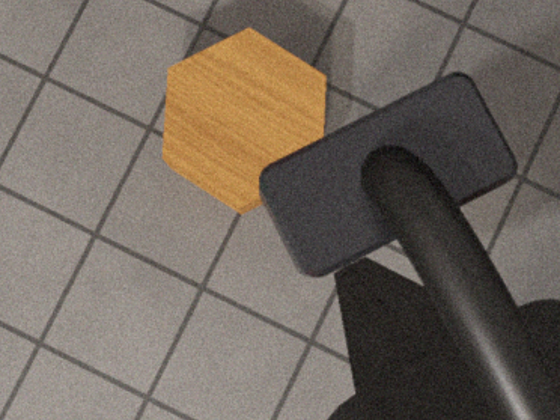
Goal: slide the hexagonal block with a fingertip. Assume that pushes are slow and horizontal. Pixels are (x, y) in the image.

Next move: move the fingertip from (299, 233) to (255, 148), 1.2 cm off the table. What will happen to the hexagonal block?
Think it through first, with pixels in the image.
In the image, it goes mostly up.
The center of mass is at (245, 124).
The push's line passes through the center of mass.
Pushing up, through the center of mass, slides it with almost no turn.
Answer: It slides along with almost no turn.
